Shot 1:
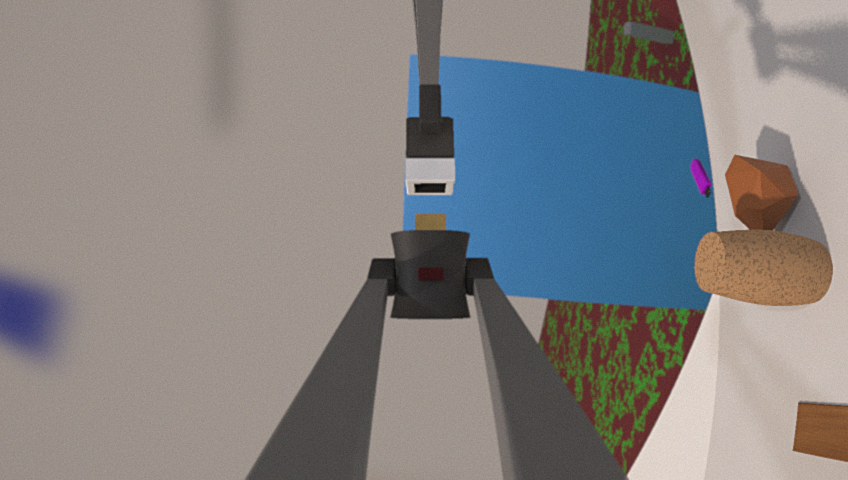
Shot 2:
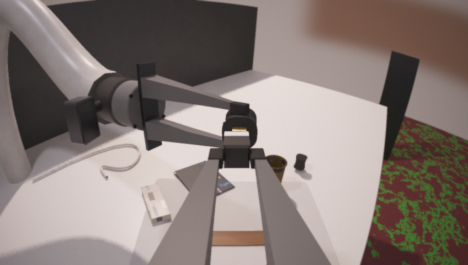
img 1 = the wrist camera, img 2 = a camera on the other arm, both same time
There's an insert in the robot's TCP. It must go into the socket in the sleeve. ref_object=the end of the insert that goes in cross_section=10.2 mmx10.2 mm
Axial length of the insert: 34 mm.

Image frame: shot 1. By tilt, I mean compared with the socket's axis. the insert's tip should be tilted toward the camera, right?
no

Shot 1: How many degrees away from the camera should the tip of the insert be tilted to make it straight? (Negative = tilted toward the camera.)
3.9°

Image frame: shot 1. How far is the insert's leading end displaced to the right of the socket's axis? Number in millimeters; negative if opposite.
0.0

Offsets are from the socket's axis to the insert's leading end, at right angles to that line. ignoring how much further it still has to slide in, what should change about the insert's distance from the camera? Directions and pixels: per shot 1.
make it closer

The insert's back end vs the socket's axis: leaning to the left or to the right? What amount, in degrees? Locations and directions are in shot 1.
Left, 0.3°

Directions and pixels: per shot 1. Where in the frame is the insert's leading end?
(430, 216)

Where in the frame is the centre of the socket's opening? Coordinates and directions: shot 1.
(430, 188)

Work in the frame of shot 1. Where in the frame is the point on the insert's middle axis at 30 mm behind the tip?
(430, 304)

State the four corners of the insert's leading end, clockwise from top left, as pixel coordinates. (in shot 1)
(415, 213), (445, 213), (443, 218), (416, 218)

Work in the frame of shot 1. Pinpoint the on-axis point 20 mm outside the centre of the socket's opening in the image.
(430, 245)

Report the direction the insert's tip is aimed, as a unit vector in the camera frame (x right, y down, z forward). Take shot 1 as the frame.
[0.00, -0.99, 0.13]

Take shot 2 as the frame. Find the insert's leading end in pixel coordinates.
(239, 137)

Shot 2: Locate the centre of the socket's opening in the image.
(236, 142)

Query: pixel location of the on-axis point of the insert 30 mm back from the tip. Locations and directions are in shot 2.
(240, 123)

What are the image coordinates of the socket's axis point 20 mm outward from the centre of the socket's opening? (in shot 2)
(236, 131)

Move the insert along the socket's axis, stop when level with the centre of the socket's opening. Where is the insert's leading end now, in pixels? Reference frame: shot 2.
(239, 142)

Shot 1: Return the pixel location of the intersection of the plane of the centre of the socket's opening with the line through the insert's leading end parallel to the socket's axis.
(430, 190)

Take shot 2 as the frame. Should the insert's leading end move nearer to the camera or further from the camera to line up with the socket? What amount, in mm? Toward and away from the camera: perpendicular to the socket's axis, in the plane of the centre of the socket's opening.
Nearer, 0.1 mm

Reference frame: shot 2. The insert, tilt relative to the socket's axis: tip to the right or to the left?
Left

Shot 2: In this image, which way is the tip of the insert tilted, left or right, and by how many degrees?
Left, 3.9 degrees

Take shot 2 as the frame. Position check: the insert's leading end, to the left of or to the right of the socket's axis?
Right

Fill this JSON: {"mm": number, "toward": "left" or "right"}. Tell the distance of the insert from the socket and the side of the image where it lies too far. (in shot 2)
{"mm": 2.1, "toward": "right"}
